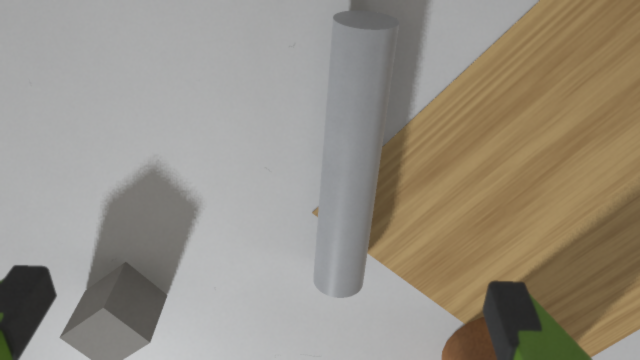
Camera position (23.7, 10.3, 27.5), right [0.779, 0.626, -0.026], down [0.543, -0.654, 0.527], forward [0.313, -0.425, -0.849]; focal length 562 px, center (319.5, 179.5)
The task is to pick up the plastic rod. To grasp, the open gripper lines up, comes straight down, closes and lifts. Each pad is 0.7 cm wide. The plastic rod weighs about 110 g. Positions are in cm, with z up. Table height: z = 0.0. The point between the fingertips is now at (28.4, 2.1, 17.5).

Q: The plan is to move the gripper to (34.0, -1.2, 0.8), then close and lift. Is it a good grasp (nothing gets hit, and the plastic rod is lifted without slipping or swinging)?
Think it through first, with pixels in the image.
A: Open fingertips: (252, 157) and (440, 163)
Their height above the table: 0.8 cm
Way in: clear.
The fingers overlap it by 2.3 cm from their tips.
Width at the pads: 3.0 cm
Once gripped, the pads press on it head-on.
Weight: about 110 g
Center of mass: (350, 168), 0.1 cm horizontally from the middle of where it's gripped
The pads can hold that.
Answer: Yes.

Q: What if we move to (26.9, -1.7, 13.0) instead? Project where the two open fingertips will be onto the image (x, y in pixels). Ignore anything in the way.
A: (21, 232) and (335, 242)

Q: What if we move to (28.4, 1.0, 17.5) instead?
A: (35, 307) and (451, 321)

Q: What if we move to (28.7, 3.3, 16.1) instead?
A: (107, 223) and (514, 236)

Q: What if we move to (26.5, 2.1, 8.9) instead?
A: (108, 93) and (395, 101)
